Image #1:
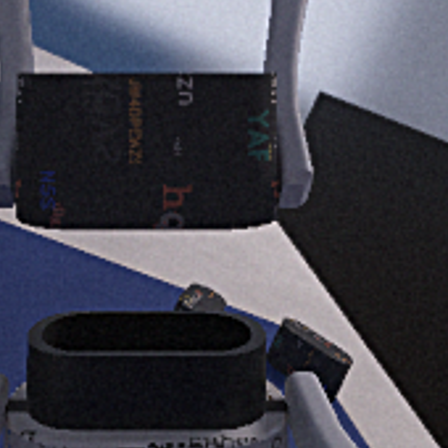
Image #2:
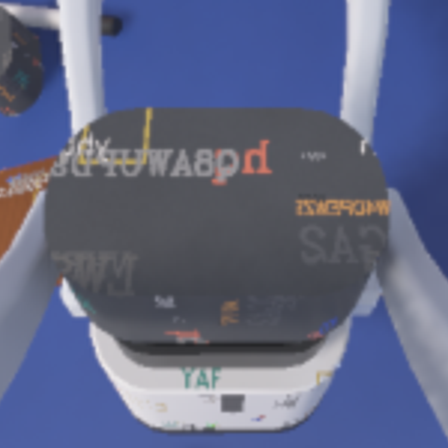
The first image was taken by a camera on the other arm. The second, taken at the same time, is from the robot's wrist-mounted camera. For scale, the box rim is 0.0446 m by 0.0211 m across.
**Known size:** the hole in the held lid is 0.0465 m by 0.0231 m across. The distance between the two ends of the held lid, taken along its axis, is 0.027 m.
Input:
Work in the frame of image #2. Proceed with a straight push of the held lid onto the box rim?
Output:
Yes. It's lined up and straight, so guide it straight on.
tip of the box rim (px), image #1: [146, 331]
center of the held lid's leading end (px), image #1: [147, 214]
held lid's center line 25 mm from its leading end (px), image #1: [147, 82]
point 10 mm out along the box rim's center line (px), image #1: [146, 277]
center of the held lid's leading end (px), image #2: [219, 252]
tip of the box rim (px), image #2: [220, 288]
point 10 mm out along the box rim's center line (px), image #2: [220, 272]
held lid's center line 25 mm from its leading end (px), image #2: [217, 198]
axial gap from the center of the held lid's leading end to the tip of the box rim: 21.9 mm
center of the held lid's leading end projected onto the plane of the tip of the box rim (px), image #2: [220, 288]
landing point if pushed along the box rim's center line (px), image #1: [146, 331]
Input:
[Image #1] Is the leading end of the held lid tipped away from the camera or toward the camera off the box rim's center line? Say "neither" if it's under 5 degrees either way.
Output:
neither
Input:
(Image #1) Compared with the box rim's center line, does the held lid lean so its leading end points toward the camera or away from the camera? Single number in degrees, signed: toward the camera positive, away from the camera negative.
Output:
0
